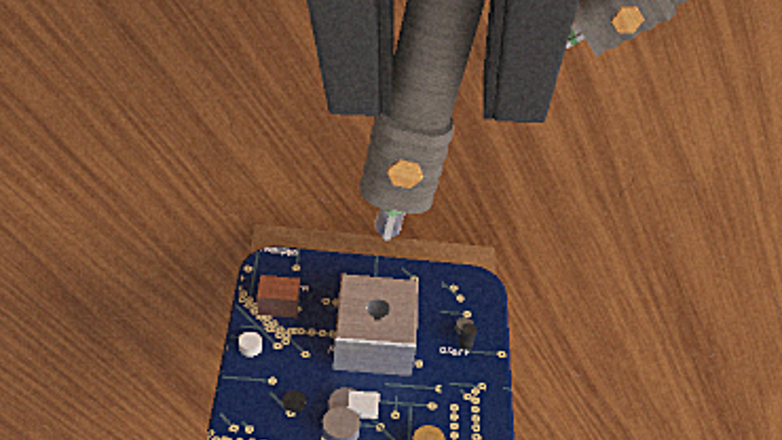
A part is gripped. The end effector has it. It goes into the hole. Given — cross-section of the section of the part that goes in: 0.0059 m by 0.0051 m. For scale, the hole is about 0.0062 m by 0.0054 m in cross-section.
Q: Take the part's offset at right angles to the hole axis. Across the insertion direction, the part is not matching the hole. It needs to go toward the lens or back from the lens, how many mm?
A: Back from the lens, 3.5 mm.
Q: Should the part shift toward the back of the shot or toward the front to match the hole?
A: Toward the back
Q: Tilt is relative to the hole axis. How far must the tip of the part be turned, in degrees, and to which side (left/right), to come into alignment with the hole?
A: 5.6 degrees, right
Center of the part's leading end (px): (387, 228)
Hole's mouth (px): (378, 308)
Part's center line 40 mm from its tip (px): (432, 54)
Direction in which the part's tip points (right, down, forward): [-0.22, 0.61, 0.76]
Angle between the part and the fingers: 12.6 deg
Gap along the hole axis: 28.2 mm
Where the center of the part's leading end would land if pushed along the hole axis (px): (376, 320)
